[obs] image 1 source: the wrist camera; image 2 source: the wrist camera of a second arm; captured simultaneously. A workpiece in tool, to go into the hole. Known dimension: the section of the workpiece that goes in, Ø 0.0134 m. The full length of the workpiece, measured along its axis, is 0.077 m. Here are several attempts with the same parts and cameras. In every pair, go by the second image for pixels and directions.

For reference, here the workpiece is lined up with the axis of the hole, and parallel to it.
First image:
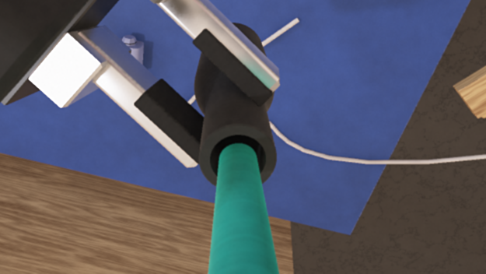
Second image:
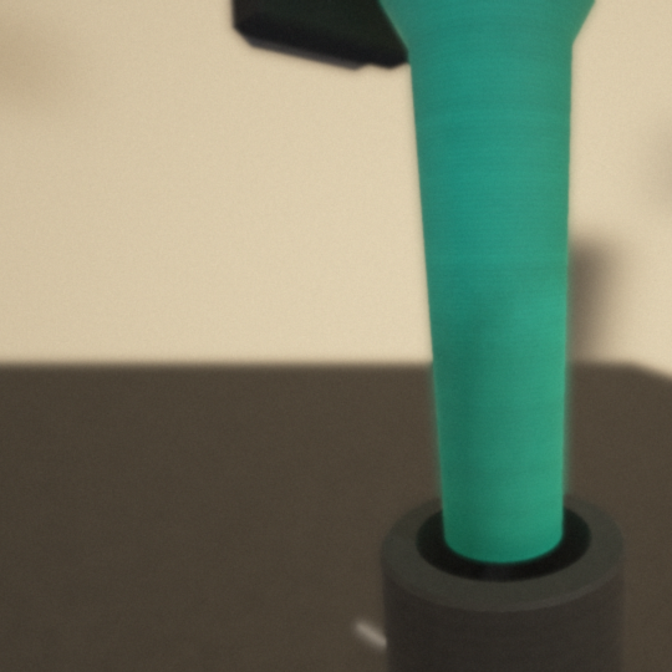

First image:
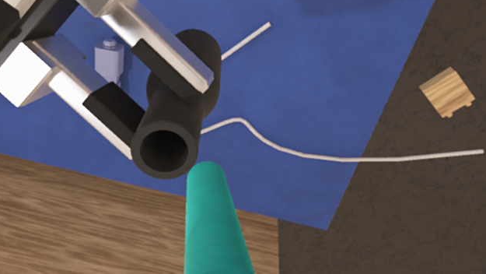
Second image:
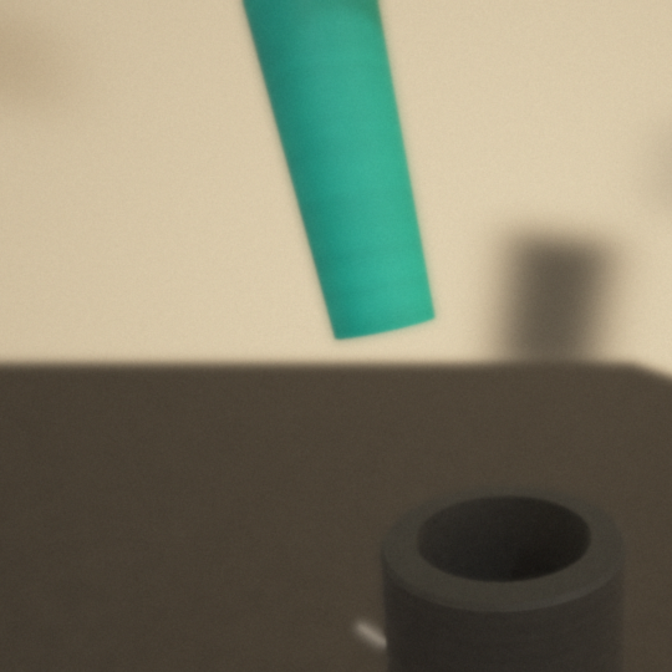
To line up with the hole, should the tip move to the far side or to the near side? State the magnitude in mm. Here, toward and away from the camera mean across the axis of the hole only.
11 mm to the near side
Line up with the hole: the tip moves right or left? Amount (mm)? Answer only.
11 mm right
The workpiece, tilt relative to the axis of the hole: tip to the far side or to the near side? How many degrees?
2° to the near side
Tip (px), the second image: (386, 328)
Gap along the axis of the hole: 18 mm

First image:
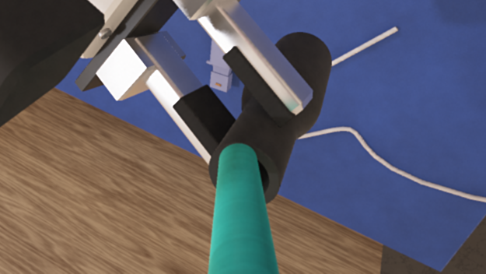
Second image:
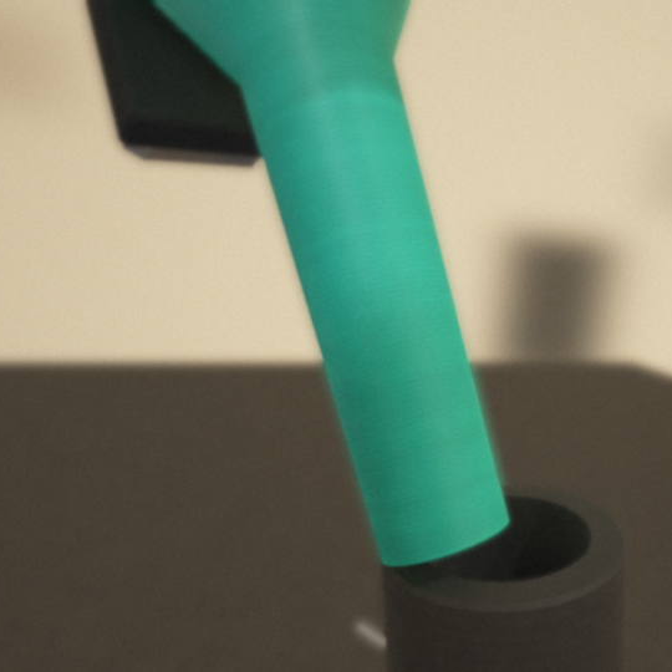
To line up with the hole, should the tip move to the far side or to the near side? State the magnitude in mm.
5 mm to the far side
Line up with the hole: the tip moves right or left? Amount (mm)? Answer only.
5 mm right
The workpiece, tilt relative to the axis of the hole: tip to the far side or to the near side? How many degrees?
14° to the near side
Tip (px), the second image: (446, 538)
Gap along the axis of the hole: 2 mm

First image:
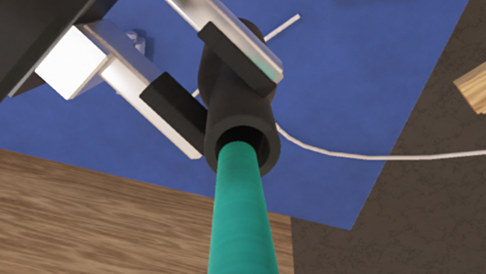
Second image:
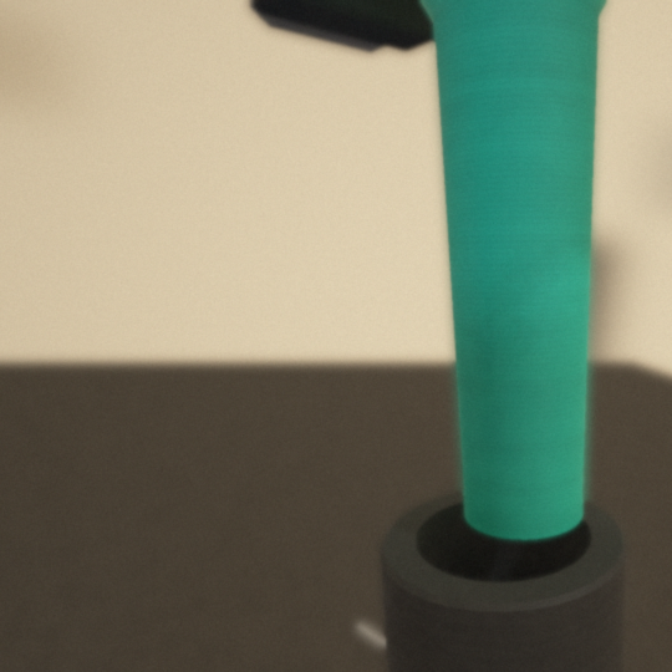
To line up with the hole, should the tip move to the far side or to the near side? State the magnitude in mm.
0 mm
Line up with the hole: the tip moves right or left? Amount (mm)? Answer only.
2 mm left
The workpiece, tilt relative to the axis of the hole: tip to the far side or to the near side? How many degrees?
0°
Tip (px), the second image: (523, 511)
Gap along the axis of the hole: 2 mm

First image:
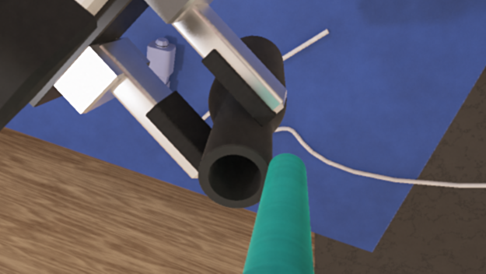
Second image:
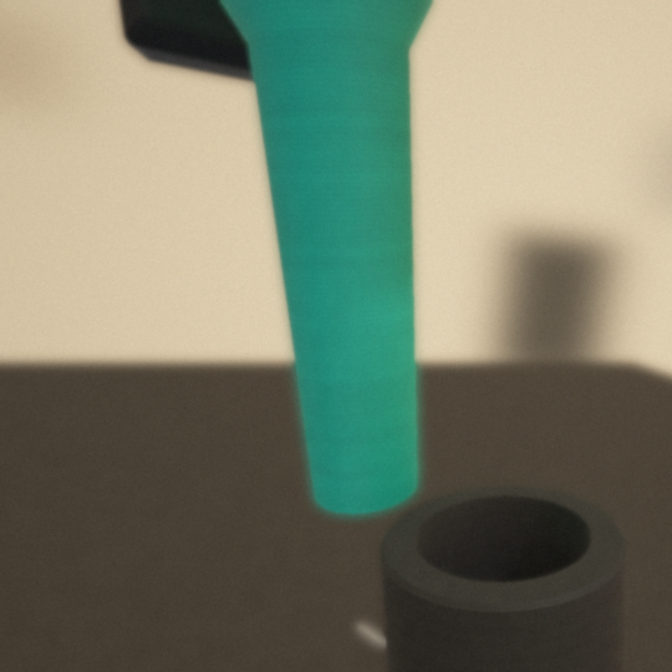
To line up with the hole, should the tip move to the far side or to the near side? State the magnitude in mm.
9 mm to the near side
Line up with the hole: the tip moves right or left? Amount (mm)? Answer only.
13 mm right
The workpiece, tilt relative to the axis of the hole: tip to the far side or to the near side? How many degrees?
6° to the far side
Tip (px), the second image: (366, 486)
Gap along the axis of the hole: 2 mm
